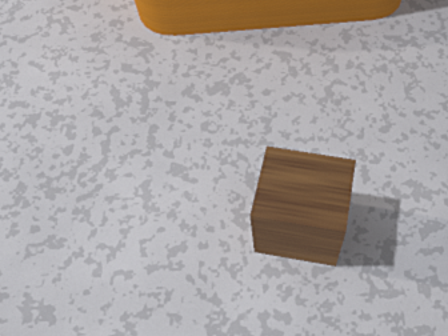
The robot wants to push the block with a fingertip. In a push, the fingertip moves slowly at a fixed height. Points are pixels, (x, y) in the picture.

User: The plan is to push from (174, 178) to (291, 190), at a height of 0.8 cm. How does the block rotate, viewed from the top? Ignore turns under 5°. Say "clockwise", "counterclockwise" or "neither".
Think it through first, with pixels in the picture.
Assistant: In the picture, it goes mostly right.
The center of mass is at (302, 208). Projected to the push's height, it's at (301, 218).
The push's line passes above the center of mass.
Pushing right, above the center of mass, turns it clockwise.
Answer: clockwise
